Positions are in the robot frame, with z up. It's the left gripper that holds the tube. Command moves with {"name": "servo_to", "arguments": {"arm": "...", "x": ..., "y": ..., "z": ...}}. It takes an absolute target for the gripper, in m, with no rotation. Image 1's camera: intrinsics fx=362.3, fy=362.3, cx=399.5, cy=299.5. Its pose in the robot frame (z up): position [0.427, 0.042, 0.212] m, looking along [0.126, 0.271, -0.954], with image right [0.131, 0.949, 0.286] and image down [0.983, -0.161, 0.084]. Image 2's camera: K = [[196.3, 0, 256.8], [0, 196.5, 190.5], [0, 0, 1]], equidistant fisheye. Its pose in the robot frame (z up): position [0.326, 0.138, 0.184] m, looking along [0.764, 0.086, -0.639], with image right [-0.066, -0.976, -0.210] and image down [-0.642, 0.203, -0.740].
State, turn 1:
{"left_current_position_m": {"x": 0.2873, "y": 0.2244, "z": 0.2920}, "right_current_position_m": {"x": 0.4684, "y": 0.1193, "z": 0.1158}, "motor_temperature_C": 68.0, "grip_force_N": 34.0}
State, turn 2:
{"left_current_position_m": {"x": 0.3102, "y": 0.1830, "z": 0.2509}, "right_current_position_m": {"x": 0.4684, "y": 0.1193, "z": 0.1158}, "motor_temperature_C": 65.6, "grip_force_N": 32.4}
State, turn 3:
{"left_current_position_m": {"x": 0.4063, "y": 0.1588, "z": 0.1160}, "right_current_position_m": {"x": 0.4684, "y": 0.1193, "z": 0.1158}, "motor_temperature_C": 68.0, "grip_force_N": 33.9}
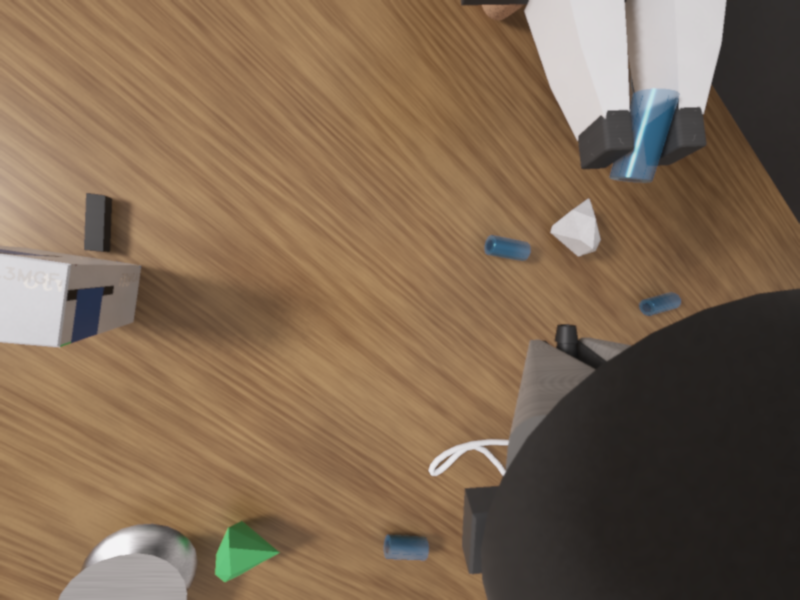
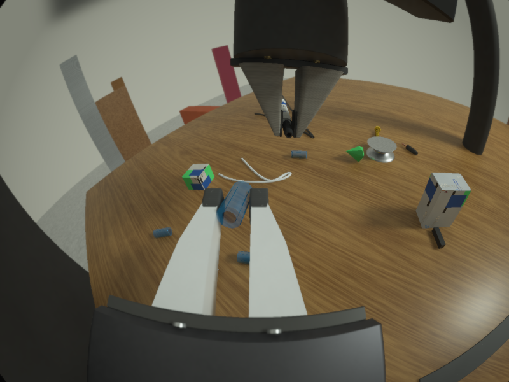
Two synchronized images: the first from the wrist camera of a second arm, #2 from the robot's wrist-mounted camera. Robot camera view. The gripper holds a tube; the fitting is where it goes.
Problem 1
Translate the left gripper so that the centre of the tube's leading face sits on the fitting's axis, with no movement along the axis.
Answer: {"name": "servo_to", "arguments": {"arm": "left", "x": 0.4028, "y": 0.1270, "z": 0.1234}}
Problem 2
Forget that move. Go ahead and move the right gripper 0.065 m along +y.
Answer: {"name": "servo_to", "arguments": {"arm": "right", "x": 0.4684, "y": 0.1843, "z": 0.1158}}
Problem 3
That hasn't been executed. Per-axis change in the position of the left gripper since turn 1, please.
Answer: {"x": 0.1190, "y": -0.0656, "z": -0.1760}
